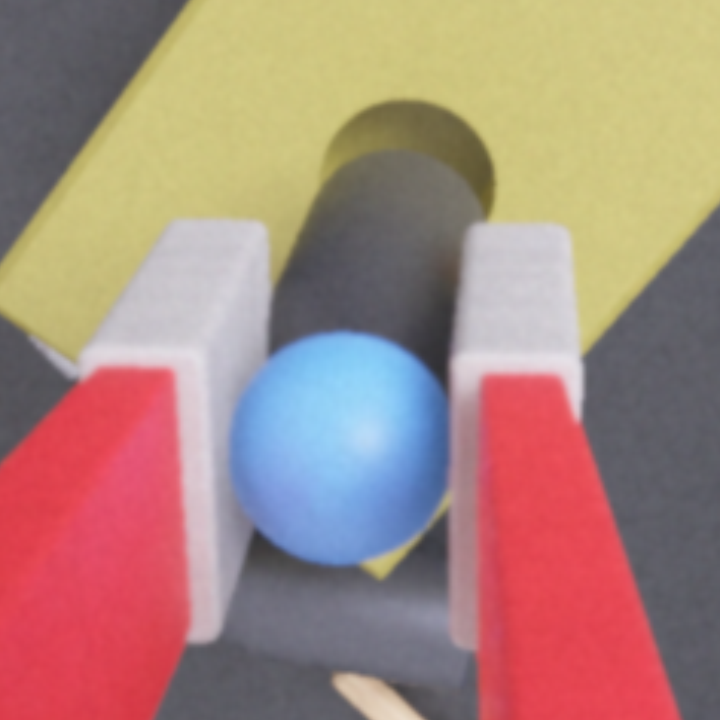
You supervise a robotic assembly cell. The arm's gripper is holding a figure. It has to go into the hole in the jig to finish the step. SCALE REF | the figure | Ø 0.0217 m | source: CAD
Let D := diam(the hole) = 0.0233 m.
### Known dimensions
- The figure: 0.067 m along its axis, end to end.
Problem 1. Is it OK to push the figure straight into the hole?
Yes. It's lined up and straight, so push it straight in.

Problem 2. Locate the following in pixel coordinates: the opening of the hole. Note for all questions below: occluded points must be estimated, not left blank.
(407, 185)

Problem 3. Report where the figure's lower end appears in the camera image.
(396, 236)

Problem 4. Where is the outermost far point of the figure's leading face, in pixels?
(377, 315)

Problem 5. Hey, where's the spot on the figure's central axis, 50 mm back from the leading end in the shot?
(352, 410)

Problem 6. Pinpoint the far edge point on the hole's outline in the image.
(388, 267)

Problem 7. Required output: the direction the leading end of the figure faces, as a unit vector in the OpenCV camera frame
[0.06, -0.35, 0.94]

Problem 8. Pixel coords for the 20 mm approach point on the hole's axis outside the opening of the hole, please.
(396, 233)

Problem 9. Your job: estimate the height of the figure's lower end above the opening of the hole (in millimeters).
19.8 mm
